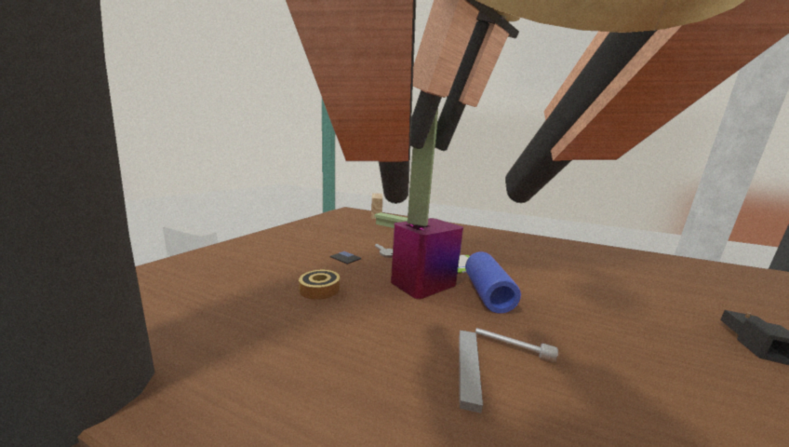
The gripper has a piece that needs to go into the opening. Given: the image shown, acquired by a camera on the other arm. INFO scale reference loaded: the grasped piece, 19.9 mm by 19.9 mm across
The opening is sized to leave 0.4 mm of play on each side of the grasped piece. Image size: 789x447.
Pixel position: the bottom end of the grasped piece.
[419, 223]

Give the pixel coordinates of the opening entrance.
[419, 226]

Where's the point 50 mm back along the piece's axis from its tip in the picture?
[424, 173]

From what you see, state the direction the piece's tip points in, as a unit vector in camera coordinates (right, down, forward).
[-0.06, 0.96, 0.27]

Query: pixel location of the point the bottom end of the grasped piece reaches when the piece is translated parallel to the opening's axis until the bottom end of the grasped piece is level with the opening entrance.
[419, 223]

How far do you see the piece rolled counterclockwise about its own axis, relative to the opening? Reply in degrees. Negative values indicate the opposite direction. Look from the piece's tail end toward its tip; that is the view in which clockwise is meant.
27

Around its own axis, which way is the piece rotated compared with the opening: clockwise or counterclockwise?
counterclockwise

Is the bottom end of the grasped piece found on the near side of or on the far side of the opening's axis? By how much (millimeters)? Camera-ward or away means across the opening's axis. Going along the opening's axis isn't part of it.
Can't tell exactly from this view: probably between 2 mm to the far side and 18 mm to the far side. A closer look or another angle would help.

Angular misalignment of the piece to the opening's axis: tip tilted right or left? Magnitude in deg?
0°

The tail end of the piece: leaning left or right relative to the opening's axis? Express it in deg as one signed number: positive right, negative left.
0
